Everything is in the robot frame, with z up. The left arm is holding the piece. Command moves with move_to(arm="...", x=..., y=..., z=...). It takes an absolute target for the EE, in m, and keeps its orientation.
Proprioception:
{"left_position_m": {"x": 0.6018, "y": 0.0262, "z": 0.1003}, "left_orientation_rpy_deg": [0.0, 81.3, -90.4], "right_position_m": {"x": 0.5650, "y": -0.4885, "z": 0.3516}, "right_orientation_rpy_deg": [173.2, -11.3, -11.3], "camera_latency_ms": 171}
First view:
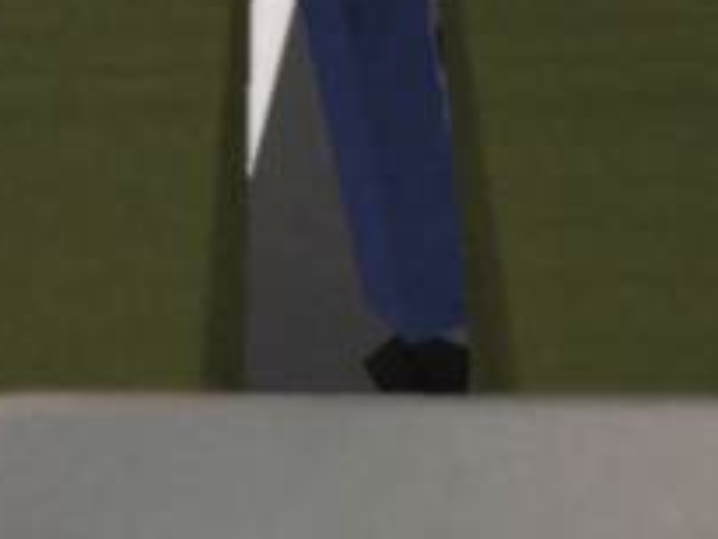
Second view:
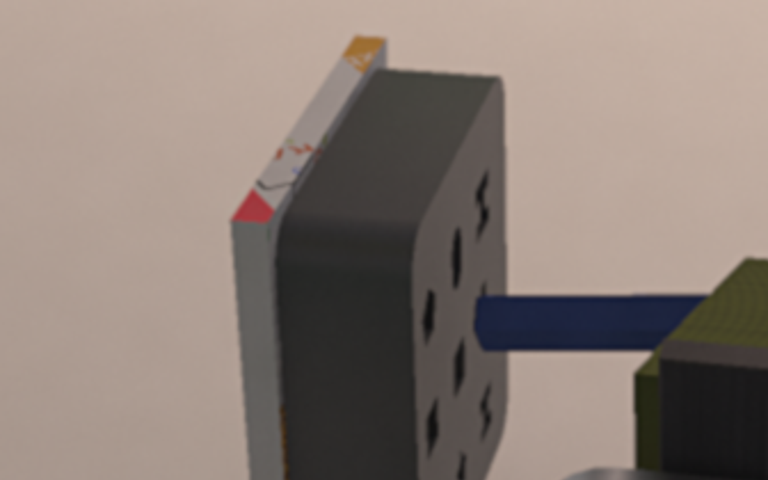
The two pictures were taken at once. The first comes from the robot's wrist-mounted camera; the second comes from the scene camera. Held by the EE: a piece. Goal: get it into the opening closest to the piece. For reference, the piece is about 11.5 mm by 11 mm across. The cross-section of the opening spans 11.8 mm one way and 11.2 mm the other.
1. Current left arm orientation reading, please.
[0.0, 81.3, -90.4]
